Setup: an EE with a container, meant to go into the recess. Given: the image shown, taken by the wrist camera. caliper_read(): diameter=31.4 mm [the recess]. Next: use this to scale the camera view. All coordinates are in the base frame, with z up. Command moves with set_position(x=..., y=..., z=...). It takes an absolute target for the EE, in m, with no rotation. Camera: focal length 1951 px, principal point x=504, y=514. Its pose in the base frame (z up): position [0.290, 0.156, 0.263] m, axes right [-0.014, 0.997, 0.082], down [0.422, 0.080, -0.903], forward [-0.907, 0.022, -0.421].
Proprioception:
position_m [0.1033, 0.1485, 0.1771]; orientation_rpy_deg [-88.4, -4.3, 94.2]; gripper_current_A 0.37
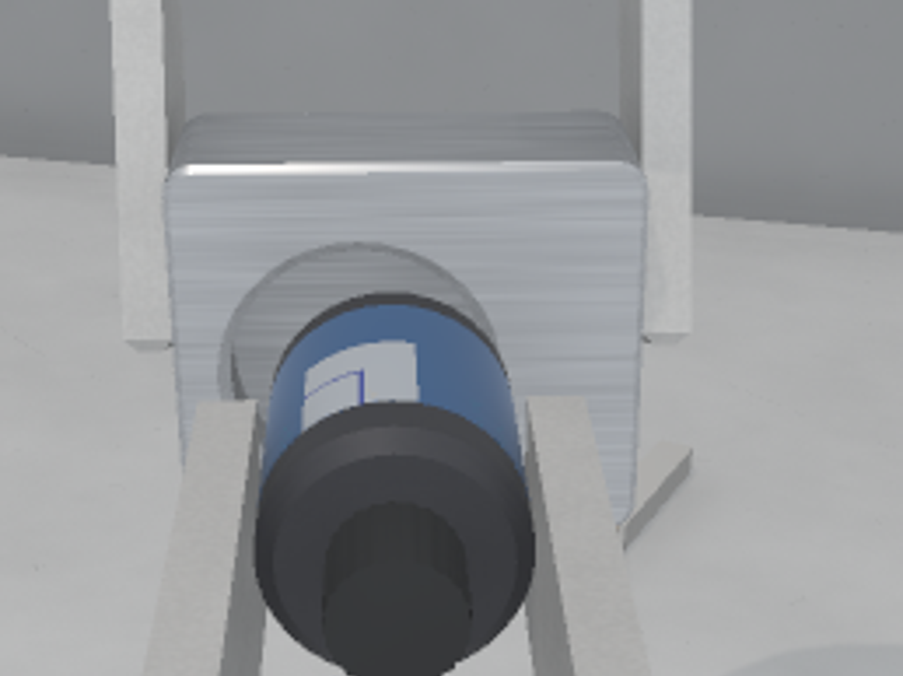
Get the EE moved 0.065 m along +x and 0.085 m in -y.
set_position(x=0.1683, y=0.0635, z=0.1771)

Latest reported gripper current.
0.37 A
